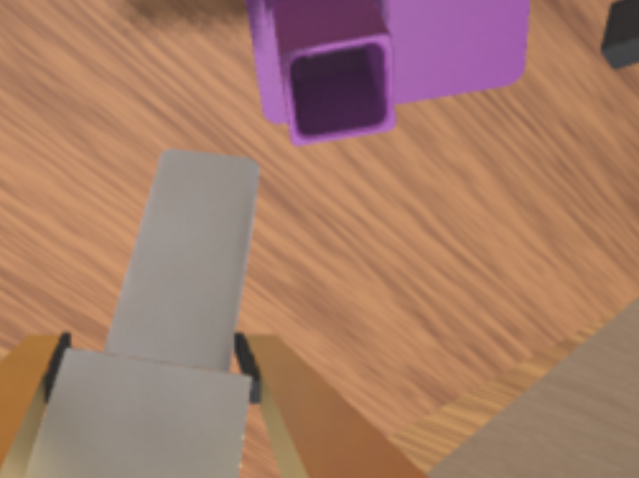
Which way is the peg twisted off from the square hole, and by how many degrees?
Clockwise, 13°

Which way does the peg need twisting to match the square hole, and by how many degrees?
Counterclockwise, 13°

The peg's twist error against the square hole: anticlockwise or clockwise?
The twist error is clockwise.

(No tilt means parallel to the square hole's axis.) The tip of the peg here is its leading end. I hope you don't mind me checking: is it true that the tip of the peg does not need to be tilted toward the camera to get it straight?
Yes

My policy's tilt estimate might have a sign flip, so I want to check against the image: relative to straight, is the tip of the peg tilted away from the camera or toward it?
The tip is tilted toward the camera.

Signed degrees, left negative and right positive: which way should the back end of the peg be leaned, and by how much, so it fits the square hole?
+10°

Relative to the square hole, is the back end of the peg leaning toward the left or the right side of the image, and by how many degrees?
Toward the left side, 10 degrees

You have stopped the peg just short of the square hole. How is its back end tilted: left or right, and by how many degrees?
Left, 10°

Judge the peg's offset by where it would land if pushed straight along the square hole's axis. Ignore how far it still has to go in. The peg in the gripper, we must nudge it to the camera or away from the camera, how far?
To the camera, 5.0 mm.

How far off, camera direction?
5.0 mm too far from the camera.

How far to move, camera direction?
5.0 mm toward the camera.

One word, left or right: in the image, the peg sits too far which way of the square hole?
left

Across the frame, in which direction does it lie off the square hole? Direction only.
left

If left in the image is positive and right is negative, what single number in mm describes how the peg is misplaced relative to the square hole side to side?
+37.3 mm
